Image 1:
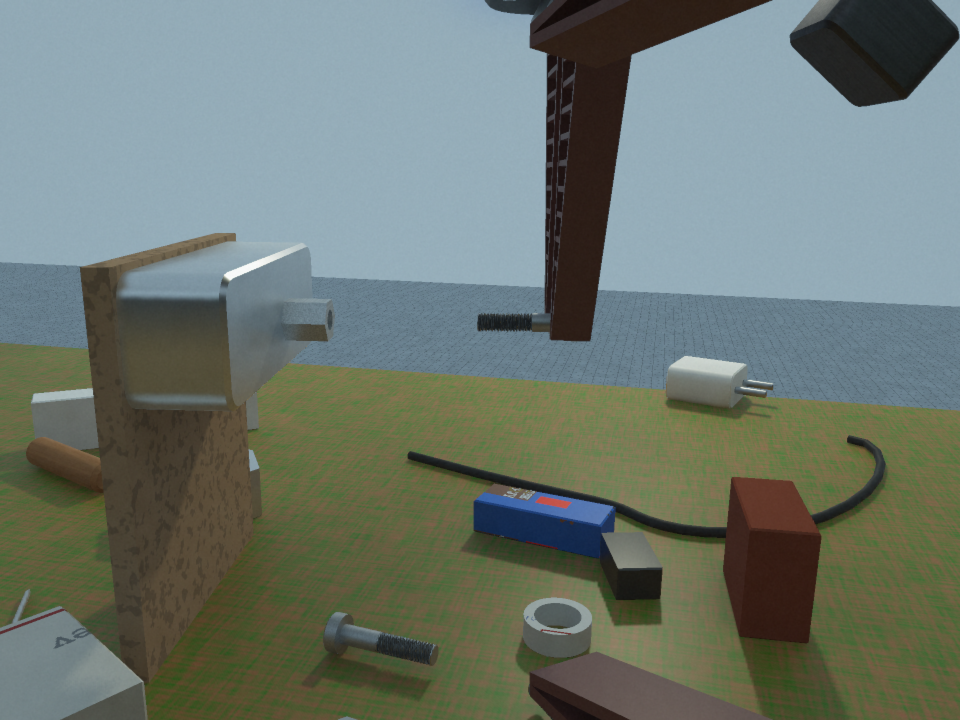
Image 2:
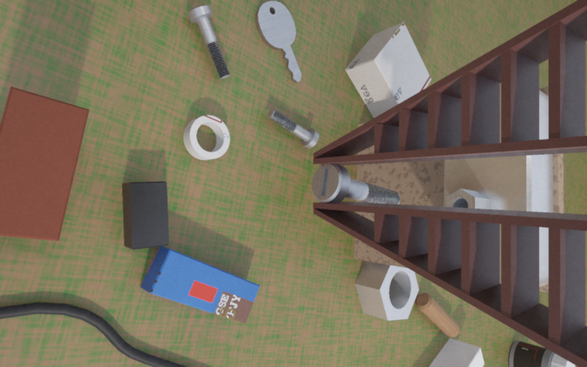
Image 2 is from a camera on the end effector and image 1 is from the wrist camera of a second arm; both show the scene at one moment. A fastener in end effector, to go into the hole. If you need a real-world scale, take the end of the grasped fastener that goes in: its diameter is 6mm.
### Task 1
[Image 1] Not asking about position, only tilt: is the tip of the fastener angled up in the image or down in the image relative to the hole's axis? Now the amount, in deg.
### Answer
1° down
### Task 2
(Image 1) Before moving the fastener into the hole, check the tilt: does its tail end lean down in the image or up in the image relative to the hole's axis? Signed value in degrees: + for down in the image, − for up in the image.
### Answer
-1
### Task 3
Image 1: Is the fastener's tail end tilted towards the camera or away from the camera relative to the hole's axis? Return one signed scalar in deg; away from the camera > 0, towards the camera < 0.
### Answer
-6
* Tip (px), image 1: x=478, y=322
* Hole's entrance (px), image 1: x=330, y=320
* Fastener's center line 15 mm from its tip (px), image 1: x=526, y=322
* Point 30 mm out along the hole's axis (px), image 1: x=425, y=322
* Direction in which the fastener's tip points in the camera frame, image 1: [-0.99, -0.01, 0.14]
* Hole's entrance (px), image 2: x=460, y=205
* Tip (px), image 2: x=393, y=199
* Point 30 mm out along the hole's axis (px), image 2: x=419, y=201
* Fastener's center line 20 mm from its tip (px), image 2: x=354, y=189
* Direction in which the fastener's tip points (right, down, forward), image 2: [0.75, 0.18, 0.64]
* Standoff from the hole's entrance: 46 mm
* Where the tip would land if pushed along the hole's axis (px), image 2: x=460, y=206
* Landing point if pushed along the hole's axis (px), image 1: x=330, y=319
